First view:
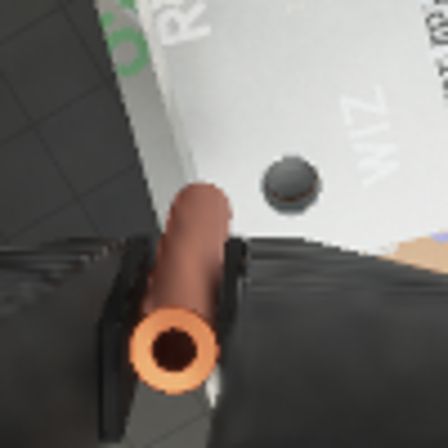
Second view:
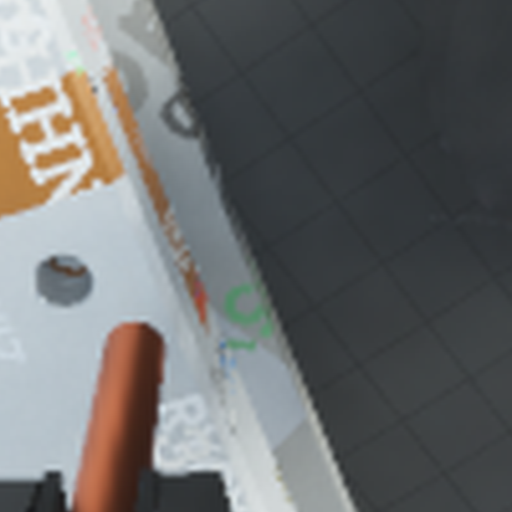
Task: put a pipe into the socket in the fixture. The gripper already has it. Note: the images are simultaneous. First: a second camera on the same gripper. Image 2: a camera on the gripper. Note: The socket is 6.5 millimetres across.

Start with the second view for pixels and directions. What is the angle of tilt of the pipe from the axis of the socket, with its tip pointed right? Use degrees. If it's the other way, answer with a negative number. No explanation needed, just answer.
0
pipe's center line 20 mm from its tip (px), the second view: (119,442)
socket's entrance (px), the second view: (63,281)
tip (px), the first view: (201,212)
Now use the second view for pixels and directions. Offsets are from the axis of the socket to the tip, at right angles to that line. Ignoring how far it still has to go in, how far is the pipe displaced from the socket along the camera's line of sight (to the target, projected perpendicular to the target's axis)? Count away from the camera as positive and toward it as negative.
-3 mm
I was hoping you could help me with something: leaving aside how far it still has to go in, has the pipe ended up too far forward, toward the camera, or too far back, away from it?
forward
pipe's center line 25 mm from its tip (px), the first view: (192,258)
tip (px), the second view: (135,348)
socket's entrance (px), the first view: (291,185)
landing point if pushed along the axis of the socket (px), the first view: (206,185)
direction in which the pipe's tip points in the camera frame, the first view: [0.00, -0.19, 0.98]
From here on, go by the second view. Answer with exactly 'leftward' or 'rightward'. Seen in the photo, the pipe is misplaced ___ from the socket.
rightward
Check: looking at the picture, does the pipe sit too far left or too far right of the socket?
Too far right
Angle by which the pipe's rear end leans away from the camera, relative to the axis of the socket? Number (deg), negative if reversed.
0
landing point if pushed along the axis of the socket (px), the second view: (146,277)
